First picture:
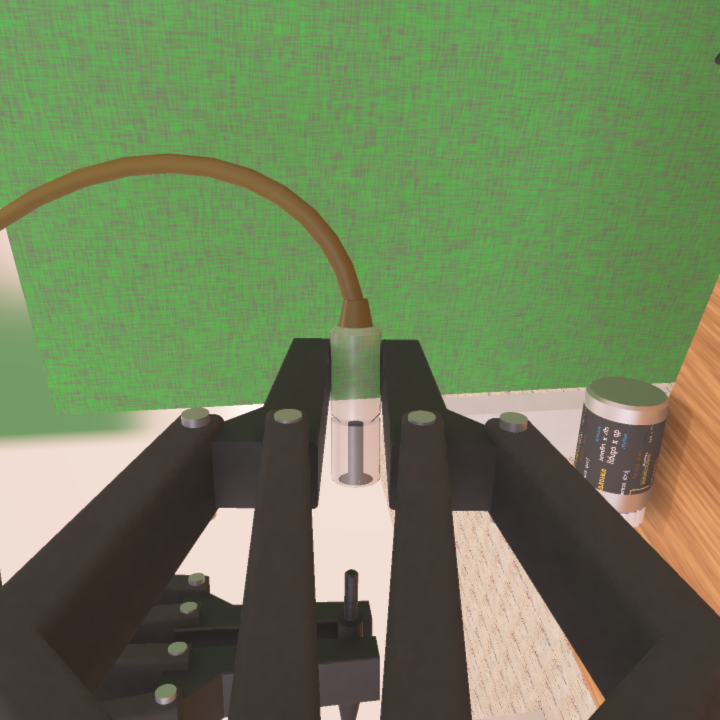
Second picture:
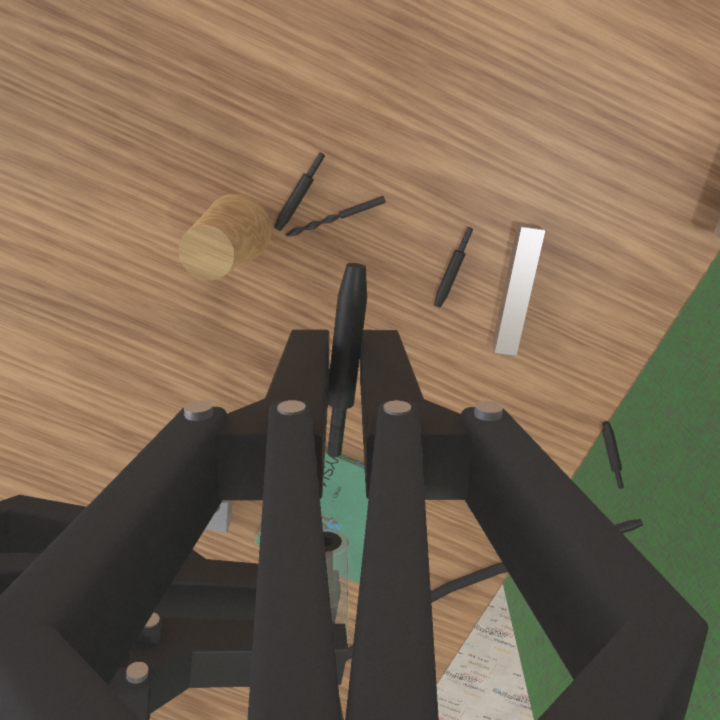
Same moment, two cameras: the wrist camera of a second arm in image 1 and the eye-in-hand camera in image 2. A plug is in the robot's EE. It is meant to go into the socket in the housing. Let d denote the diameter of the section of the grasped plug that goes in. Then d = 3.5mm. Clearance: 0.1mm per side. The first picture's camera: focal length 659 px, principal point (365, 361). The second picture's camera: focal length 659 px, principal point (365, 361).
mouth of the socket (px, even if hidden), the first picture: (355, 478)
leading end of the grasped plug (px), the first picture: (351, 572)
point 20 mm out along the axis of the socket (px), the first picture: (355, 554)
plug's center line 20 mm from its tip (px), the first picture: (350, 637)
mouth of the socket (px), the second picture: (325, 541)
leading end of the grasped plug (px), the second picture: (334, 454)
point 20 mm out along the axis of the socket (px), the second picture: (325, 474)
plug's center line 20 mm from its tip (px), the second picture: (342, 379)
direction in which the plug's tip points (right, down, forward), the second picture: [-0.12, 0.92, 0.38]
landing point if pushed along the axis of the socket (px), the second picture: (334, 543)
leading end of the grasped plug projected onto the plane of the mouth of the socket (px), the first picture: (351, 475)
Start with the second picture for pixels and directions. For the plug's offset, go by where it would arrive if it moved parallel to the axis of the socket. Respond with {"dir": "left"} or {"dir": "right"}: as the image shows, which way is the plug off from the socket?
{"dir": "right"}
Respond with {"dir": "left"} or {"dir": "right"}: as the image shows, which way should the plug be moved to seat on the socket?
{"dir": "left"}
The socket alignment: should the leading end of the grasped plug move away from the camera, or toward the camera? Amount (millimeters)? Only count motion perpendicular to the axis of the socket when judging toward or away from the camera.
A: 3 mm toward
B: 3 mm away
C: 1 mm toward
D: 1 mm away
D
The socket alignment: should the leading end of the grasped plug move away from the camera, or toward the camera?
away
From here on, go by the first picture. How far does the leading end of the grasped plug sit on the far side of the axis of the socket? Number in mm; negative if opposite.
2
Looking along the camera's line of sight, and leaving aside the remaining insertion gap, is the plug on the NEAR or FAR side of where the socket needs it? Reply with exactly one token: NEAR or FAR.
FAR
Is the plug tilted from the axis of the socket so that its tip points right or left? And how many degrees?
right, 1 degree
